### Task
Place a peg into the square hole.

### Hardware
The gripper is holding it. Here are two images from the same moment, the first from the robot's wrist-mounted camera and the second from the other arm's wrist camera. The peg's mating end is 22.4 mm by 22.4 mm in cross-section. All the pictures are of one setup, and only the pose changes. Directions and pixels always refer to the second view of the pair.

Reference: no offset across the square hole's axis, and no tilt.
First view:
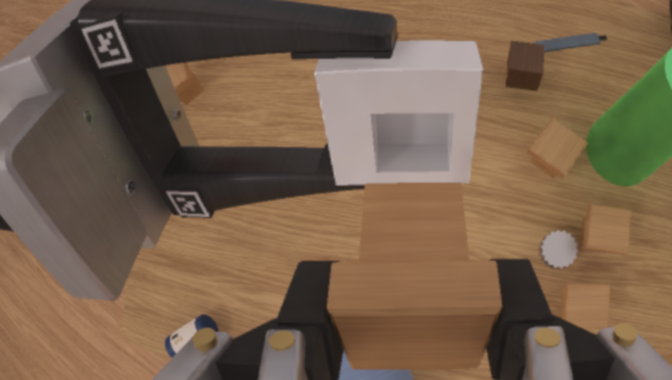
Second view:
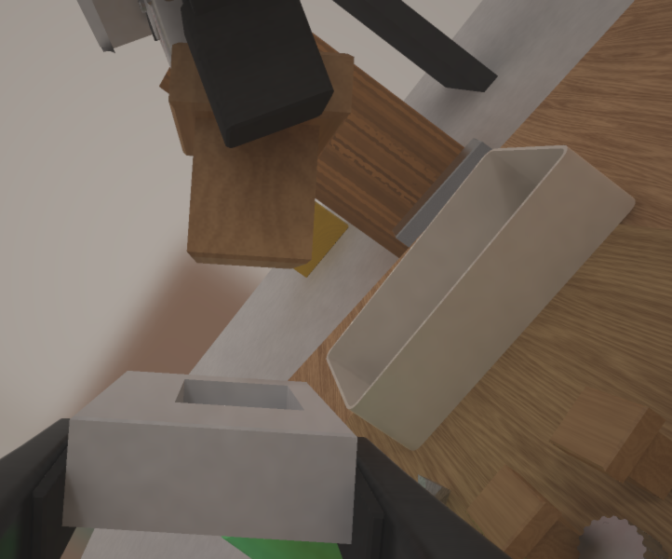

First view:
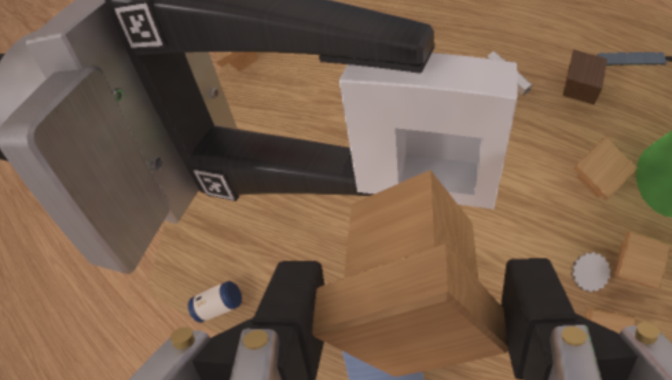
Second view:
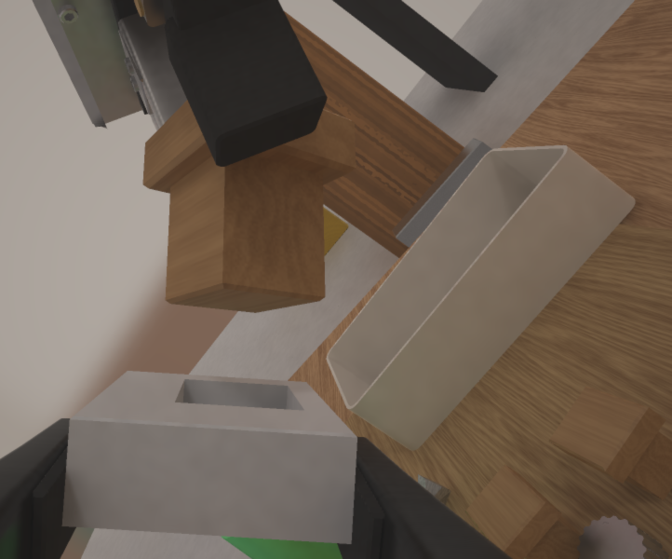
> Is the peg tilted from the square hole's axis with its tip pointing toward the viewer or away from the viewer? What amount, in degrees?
Toward, 10 degrees
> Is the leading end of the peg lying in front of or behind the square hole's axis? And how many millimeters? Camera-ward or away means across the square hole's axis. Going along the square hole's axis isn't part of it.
In front, 3.6 mm
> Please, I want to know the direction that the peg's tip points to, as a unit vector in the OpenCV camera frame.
[-0.02, 0.98, -0.20]
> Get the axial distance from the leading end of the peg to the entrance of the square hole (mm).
18.2 mm

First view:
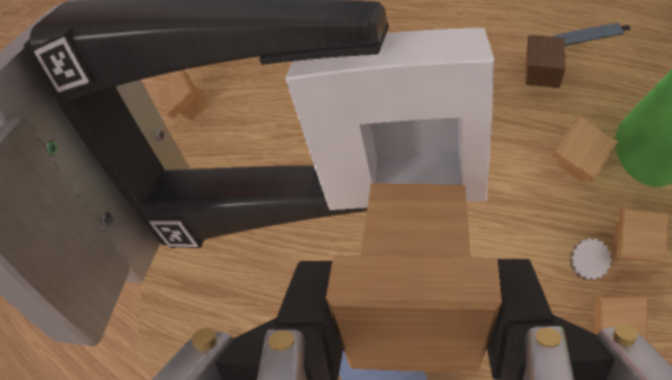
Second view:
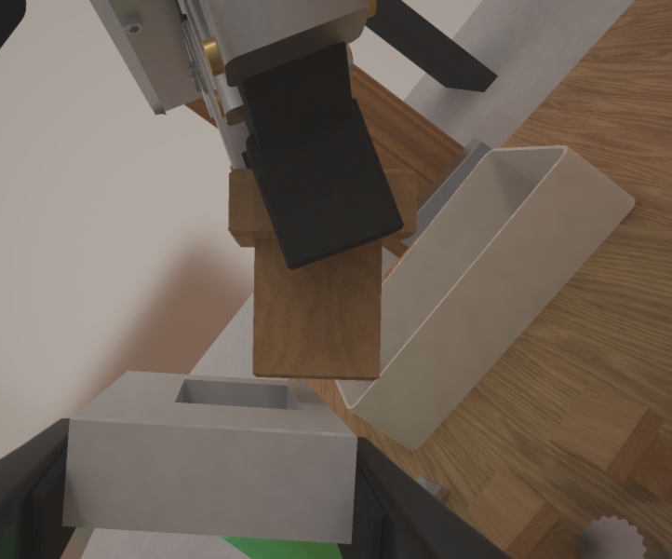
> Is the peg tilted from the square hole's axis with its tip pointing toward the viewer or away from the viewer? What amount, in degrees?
Away, 2 degrees
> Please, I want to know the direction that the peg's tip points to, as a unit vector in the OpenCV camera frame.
[-0.02, 1.00, 0.00]
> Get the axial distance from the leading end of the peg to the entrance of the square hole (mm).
5.8 mm

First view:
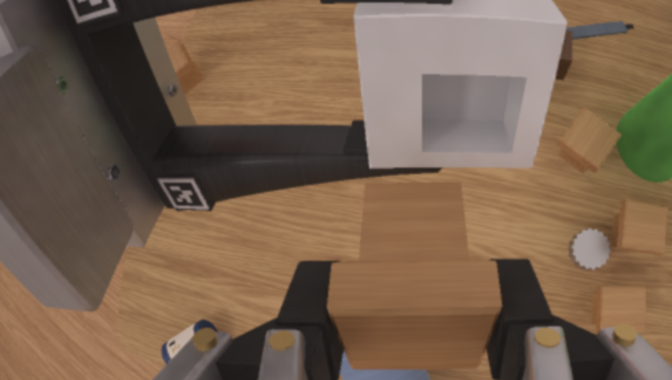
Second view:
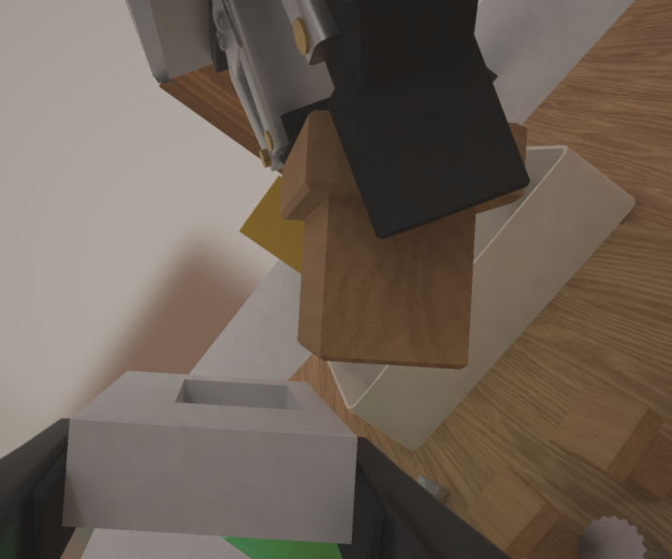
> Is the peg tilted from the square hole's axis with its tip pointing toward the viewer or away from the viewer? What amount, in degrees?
0 degrees
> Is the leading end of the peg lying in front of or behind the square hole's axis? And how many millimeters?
In front, 9.9 mm
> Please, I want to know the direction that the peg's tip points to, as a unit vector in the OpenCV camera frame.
[-0.06, 1.00, -0.02]
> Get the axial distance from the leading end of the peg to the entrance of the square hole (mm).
10.6 mm

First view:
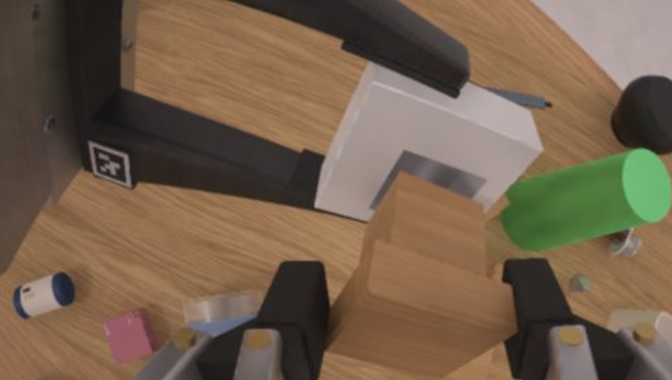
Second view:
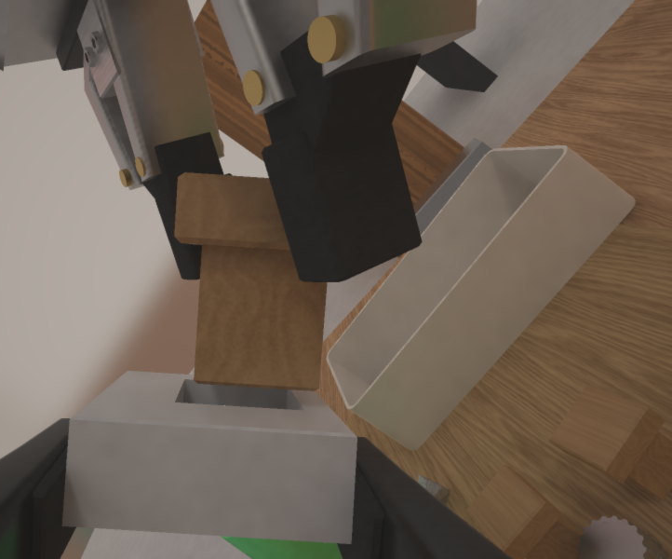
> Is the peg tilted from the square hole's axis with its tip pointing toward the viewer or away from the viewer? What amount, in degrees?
Away, 5 degrees
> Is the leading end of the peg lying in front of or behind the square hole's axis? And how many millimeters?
Behind, 0.4 mm
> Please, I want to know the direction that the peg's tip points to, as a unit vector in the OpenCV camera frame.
[-0.07, 1.00, 0.06]
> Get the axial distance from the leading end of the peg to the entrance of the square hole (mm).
4.2 mm
